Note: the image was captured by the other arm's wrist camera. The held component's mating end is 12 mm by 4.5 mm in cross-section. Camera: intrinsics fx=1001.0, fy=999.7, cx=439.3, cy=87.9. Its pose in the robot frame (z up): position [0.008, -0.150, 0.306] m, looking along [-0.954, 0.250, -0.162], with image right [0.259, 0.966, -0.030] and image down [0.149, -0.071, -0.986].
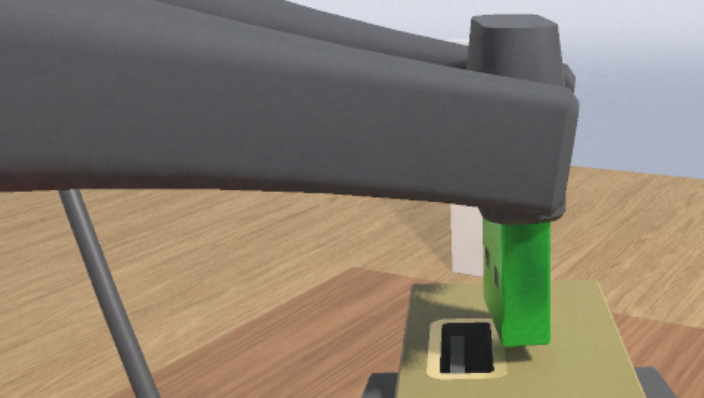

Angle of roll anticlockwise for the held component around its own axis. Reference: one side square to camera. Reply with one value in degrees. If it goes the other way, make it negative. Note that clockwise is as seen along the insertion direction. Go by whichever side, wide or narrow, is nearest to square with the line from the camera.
10
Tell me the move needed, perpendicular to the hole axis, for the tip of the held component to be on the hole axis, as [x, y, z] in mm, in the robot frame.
[-0.3, -4.9, 0.0]
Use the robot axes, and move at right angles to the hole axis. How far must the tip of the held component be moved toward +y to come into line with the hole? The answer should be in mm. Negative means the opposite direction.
-4.9
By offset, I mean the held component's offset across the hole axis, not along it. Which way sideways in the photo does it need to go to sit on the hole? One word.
left
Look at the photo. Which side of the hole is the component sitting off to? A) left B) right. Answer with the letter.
B
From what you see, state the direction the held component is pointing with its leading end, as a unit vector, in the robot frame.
[-0.01, -0.01, -1.00]
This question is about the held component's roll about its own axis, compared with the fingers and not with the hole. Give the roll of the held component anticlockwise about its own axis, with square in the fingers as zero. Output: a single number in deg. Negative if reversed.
13
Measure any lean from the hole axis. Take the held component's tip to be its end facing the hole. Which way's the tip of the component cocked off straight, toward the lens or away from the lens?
Away
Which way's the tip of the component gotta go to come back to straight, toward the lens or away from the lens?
Toward
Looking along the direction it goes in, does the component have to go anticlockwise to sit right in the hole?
No
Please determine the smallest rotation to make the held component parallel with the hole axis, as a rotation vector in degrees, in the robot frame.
[0, -2, 0]
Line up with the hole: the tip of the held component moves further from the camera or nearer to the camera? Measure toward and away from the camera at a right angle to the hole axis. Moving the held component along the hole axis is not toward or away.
nearer
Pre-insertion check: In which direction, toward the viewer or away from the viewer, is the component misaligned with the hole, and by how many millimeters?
Away from the viewer, 1.1 mm
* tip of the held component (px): (515, 321)
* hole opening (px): (466, 346)
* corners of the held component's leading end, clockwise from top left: (483, 299), (526, 297), (551, 345), (502, 348)
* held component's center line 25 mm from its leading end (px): (513, 68)
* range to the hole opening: 10.0 cm
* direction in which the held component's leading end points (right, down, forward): [0.02, 0.99, 0.17]
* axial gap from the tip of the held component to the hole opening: 2.1 mm
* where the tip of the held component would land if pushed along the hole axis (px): (515, 341)
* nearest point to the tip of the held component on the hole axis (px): (465, 326)
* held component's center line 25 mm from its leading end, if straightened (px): (509, 66)
